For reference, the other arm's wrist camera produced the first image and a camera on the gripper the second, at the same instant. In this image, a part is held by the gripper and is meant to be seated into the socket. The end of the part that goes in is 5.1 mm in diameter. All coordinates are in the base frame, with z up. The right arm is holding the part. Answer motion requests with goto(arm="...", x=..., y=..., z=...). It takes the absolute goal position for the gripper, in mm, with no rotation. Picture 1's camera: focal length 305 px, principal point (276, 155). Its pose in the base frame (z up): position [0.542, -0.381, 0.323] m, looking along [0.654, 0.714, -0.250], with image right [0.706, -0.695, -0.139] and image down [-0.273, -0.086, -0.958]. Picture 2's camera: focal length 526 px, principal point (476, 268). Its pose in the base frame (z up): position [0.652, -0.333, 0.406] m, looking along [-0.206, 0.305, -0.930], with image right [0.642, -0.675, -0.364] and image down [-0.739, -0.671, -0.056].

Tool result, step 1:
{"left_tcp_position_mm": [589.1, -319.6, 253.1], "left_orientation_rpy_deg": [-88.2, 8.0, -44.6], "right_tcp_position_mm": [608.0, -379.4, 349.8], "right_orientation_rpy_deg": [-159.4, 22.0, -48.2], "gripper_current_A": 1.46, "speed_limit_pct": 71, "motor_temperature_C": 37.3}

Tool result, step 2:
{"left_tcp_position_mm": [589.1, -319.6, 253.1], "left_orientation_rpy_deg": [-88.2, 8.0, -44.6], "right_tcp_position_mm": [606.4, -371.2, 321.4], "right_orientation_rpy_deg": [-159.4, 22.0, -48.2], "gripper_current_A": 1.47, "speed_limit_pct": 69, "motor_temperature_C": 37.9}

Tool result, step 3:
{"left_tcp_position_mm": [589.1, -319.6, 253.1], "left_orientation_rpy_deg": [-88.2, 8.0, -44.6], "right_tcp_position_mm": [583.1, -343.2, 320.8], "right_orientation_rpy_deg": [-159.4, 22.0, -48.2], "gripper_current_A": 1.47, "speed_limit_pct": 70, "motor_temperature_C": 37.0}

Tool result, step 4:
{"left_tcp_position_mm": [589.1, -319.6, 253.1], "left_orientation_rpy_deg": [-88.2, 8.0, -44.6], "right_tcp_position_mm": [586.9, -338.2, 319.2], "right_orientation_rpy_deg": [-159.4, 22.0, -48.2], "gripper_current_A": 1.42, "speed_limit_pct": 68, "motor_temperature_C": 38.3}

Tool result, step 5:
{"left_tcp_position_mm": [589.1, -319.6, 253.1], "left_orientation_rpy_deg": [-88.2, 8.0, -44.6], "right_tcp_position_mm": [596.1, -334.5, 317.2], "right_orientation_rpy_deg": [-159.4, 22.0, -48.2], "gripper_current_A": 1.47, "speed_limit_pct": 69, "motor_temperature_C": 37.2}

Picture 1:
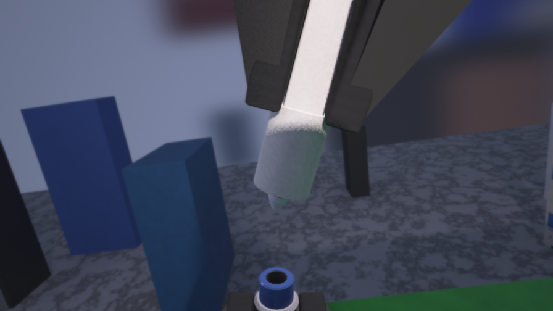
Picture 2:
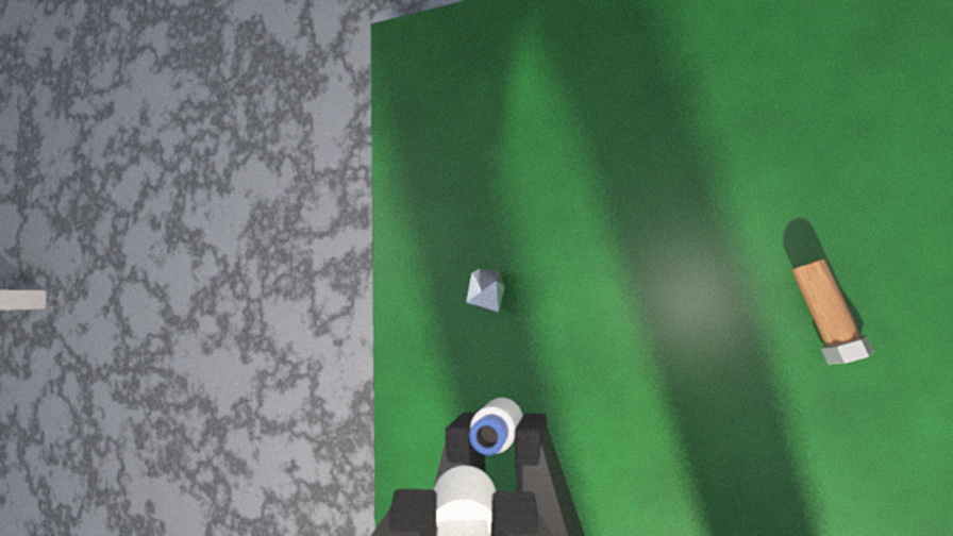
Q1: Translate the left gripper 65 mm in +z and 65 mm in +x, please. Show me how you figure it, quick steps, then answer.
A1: Now at [589.1, -319.6, 253.1]
Move by [65.0, 0.0, 65.0]
x: 589.1 + 65.0 = 654.1
y: -319.6 + 0.0 = -319.6
z: 253.1 + 65.0 = 318.1
Answer: goto(arm="left", x=654.1, y=-319.6, z=318.1)
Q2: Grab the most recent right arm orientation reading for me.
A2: [-159.4, 22.0, -48.2]
